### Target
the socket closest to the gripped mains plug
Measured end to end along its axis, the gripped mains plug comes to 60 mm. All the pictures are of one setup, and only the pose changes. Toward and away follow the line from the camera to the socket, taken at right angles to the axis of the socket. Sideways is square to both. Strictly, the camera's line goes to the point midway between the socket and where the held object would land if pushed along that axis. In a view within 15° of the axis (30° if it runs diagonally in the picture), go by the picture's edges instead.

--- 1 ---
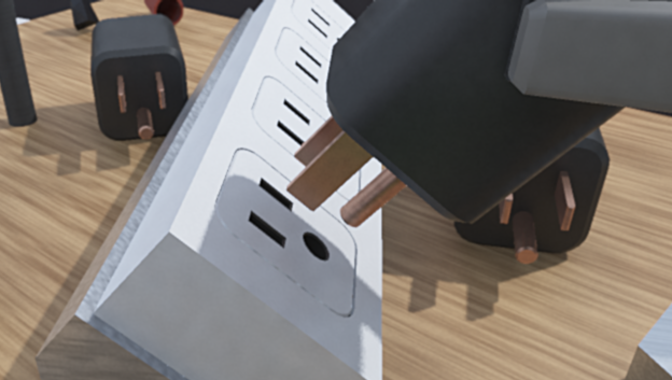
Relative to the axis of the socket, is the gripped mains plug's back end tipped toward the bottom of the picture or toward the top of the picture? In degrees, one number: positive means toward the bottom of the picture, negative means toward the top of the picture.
0
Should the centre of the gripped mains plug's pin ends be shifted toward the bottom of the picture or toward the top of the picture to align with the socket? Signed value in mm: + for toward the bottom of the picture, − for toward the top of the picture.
0.0
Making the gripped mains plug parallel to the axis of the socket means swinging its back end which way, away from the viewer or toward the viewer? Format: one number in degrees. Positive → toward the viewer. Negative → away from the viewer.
0
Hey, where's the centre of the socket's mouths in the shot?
[292, 227]

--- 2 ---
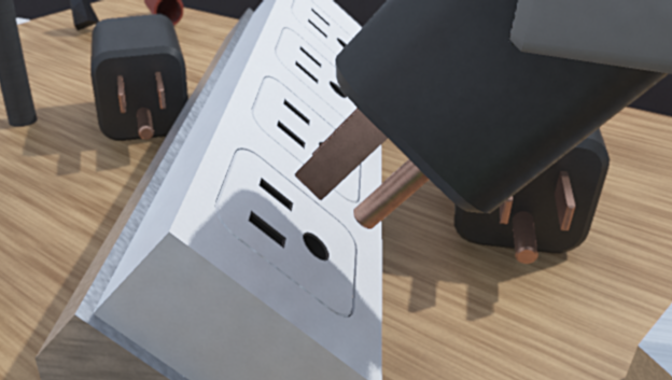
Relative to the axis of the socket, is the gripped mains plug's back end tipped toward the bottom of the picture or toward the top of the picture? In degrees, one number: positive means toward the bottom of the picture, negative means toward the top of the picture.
-1
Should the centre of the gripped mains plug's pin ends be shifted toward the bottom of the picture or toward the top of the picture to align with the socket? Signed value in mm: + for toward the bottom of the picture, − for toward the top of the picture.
-1.2
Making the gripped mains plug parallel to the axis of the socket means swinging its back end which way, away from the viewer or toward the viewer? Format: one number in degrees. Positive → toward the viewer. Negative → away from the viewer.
2
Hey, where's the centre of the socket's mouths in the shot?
[292, 227]

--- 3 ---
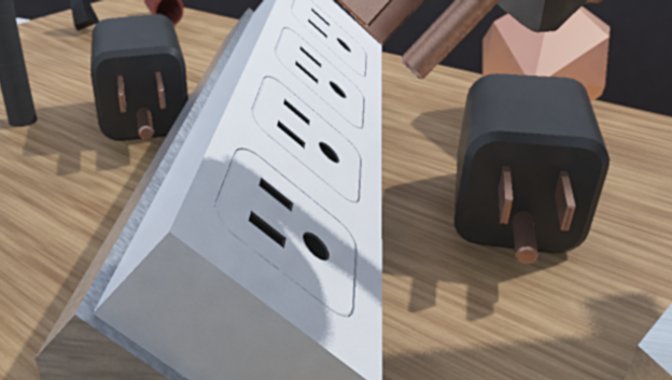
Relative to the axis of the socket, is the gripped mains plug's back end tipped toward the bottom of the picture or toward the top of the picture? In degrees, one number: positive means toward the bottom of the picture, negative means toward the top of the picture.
-3
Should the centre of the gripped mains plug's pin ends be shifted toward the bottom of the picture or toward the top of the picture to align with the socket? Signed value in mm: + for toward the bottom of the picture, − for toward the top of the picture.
11.6
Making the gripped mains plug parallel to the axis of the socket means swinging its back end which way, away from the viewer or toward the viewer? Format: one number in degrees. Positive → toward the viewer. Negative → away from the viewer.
14
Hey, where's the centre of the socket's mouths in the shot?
[292, 227]

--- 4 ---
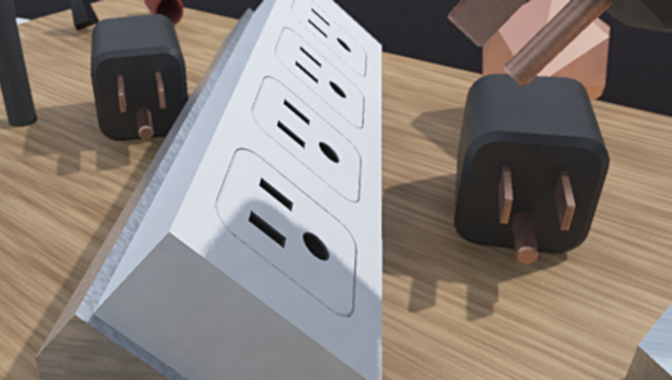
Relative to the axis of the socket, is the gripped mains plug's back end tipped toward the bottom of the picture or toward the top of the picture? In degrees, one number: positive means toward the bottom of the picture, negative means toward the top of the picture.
-3
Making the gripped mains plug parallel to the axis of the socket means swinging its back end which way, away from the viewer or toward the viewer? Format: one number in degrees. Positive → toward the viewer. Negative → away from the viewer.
7
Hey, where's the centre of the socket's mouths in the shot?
[292, 227]

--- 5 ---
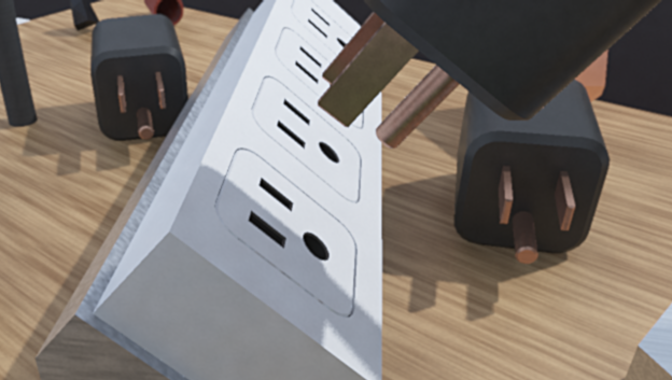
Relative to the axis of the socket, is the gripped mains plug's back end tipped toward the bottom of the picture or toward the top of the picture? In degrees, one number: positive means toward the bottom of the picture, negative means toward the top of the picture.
-3
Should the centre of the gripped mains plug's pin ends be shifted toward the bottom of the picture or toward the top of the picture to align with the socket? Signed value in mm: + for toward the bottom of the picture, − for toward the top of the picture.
6.1
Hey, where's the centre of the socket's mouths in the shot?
[292, 227]

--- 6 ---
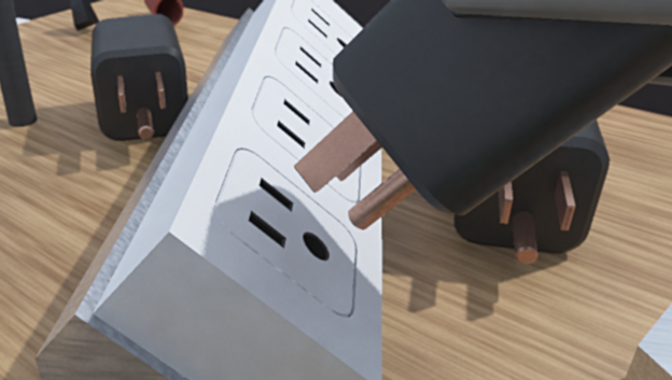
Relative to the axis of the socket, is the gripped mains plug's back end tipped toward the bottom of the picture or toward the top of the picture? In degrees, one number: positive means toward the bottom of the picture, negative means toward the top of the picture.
2
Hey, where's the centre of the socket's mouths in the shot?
[292, 227]

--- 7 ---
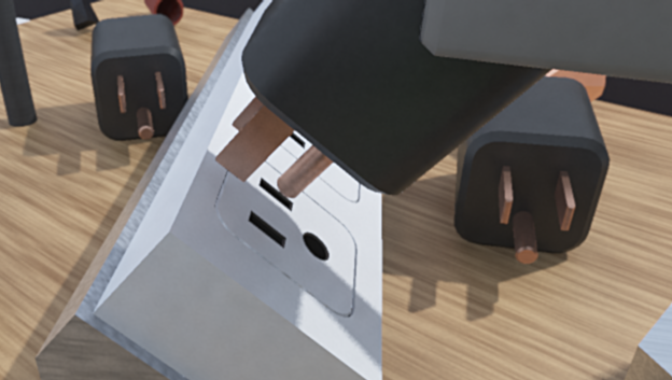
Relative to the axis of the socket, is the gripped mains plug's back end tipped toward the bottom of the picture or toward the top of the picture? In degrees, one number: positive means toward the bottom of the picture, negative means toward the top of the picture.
0
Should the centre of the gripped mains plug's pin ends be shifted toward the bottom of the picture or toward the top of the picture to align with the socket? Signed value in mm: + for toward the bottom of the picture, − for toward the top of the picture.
11.8
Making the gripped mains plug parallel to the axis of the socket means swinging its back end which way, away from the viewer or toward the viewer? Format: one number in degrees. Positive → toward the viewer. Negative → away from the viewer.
-4
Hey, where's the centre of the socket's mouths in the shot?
[292, 227]

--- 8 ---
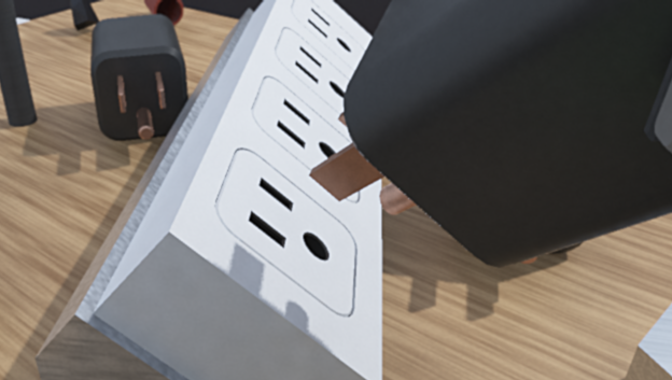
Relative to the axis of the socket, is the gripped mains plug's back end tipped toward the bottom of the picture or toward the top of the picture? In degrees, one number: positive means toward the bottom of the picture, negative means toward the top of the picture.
9
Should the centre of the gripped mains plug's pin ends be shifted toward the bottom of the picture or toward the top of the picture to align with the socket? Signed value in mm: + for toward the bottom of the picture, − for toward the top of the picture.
-1.7
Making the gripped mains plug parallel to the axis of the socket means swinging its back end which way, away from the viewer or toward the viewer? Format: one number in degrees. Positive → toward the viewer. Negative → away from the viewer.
-23
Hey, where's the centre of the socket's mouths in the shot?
[292, 227]
